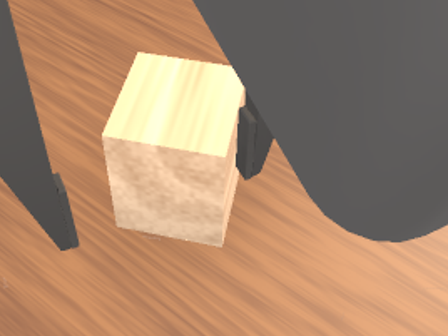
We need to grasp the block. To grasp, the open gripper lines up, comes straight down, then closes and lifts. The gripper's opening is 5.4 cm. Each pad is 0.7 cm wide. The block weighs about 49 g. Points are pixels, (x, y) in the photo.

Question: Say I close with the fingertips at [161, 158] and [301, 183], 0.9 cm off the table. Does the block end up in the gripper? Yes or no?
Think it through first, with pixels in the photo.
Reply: Way in: a finger hits the block at [151, 86].
Answer: No
